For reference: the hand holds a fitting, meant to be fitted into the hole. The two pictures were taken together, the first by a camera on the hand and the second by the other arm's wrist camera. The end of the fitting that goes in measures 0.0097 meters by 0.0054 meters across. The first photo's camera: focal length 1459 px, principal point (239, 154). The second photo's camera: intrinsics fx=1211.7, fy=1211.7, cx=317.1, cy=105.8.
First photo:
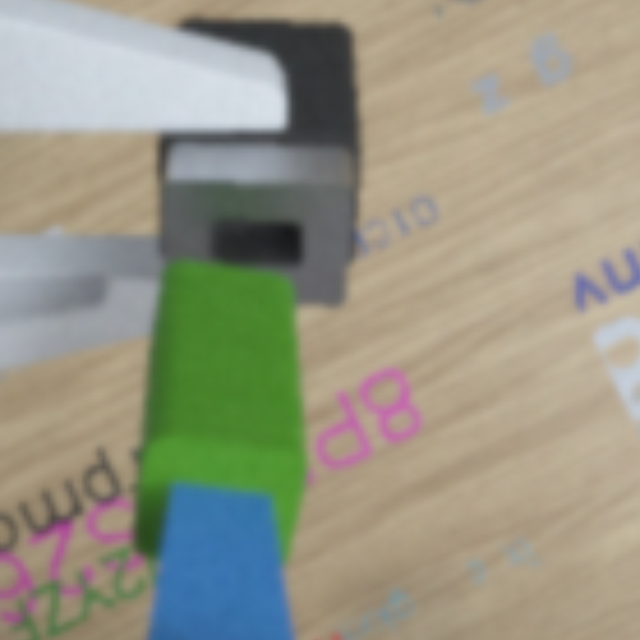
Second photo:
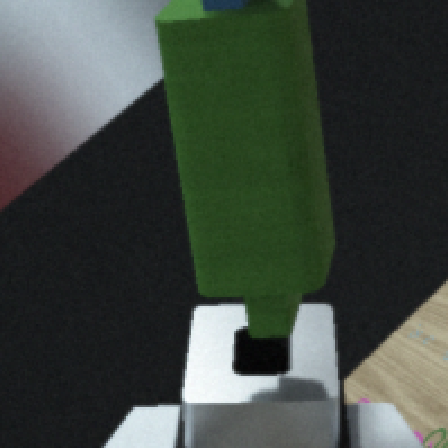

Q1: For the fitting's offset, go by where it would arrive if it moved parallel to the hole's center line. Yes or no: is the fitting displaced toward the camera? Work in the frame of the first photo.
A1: No
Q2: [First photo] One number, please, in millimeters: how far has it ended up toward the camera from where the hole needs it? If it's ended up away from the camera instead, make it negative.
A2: -2.1 mm
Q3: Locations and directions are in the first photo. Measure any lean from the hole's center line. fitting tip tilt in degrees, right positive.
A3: -1.9
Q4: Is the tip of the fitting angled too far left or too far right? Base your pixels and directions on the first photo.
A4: Too far left
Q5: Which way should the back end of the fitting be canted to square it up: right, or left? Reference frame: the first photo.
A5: It should be canted left.
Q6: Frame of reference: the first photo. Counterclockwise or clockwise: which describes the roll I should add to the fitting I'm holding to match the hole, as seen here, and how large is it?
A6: Counterclockwise, 8.8°.
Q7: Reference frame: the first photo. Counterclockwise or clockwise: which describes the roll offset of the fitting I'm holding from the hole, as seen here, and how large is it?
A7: Clockwise, 8.8°.
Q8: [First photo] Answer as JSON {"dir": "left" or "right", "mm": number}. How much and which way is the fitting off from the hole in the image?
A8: {"dir": "left", "mm": 4.1}
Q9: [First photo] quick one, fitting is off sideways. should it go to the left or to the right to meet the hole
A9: to the right
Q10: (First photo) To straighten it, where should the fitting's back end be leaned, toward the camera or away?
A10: It should be leaned away from the camera.
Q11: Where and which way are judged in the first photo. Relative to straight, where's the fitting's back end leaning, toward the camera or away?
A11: It's leaning toward the camera.
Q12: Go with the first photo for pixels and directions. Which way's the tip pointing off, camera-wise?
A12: Away from the camera.
